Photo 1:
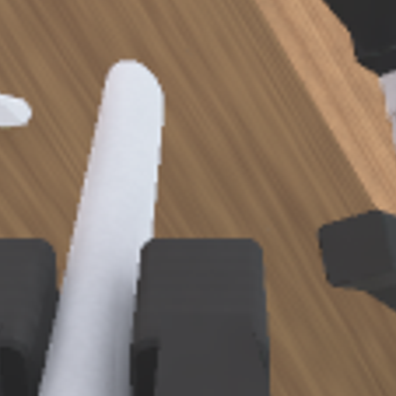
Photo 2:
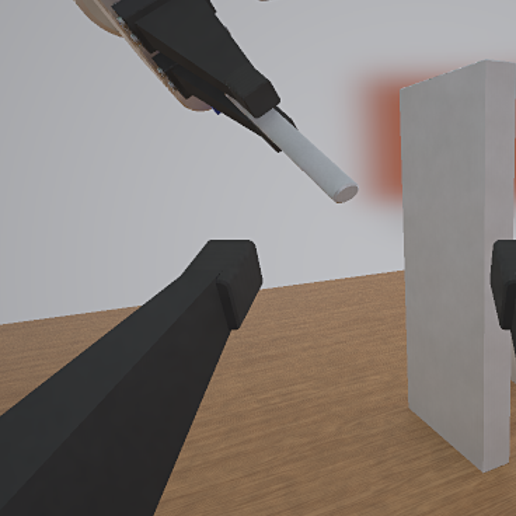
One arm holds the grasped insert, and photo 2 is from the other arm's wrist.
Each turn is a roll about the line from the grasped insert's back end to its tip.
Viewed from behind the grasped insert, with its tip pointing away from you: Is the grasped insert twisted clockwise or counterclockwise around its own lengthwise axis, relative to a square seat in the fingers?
Counterclockwise
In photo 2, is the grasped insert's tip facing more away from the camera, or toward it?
Toward
